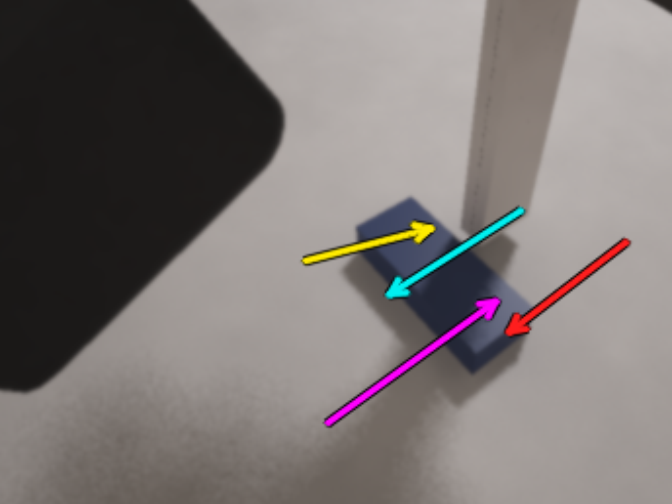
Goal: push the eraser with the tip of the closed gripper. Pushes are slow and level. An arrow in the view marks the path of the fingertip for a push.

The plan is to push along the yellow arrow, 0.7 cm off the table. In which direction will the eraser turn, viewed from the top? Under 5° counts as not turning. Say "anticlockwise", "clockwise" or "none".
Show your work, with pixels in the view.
The push goes from (305, 260) to (430, 228).
In the view, it goes mostly right.
The center of mass is at (438, 277).
The push's line passes above the center of mass.
Pushing right, above the center of mass, turns it clockwise.
Answer: clockwise
